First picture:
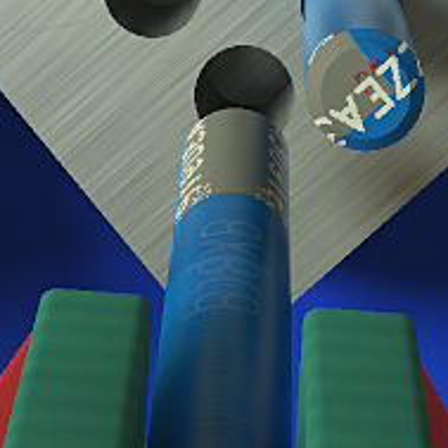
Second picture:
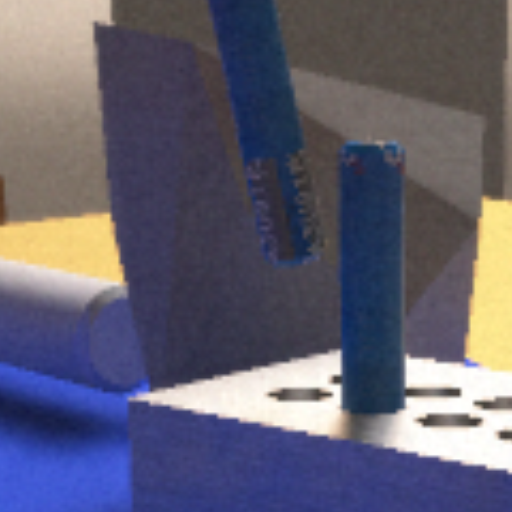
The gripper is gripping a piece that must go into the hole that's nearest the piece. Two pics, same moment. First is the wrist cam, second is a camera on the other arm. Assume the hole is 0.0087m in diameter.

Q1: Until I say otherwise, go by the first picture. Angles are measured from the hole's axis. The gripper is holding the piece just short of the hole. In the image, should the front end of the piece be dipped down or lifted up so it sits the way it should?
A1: down

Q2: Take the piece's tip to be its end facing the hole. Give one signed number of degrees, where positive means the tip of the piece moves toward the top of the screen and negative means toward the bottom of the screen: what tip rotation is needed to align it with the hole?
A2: -11

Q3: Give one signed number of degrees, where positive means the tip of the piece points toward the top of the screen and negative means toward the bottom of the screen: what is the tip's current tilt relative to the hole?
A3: 11
